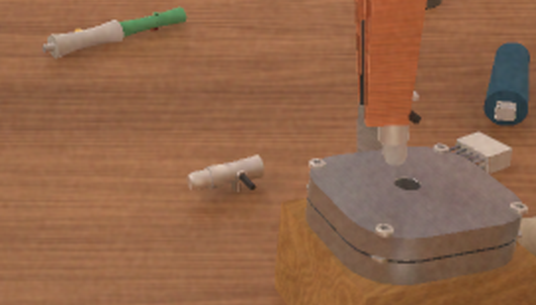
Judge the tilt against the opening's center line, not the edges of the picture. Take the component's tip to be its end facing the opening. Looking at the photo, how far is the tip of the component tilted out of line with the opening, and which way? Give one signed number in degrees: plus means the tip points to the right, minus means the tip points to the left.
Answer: 12°

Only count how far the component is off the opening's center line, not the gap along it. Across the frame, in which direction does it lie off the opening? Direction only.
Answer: left

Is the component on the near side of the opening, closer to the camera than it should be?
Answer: Yes

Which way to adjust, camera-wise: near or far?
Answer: Far.

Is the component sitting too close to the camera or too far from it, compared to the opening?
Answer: Too close
